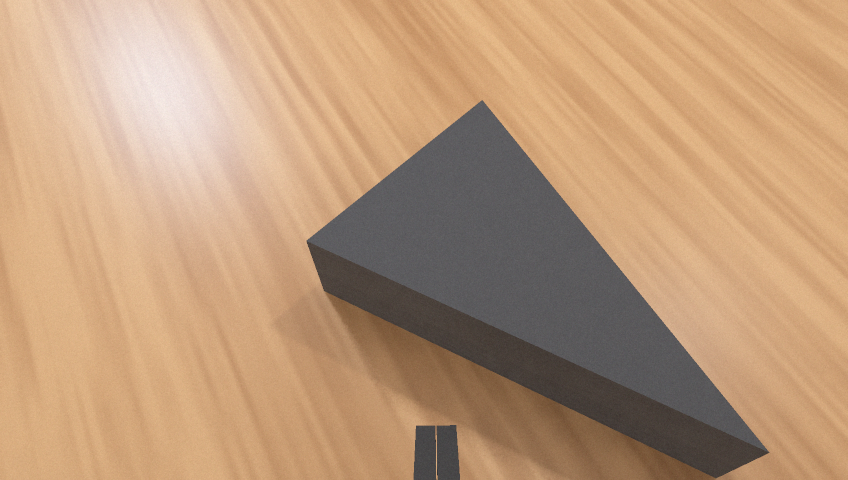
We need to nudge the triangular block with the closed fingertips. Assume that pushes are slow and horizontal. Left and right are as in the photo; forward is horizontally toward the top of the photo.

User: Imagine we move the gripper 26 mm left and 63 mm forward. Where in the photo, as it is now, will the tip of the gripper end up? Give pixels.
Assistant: (329, 200)

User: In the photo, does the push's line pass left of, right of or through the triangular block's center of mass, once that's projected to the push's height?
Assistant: Left of it

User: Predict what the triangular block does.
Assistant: It slides, and turns clockwise by about 20° (seen from above).

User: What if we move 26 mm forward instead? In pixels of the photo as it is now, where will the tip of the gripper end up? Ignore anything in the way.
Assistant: (435, 343)

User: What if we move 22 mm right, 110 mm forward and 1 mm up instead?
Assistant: (510, 64)

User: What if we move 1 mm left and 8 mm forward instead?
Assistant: (431, 427)
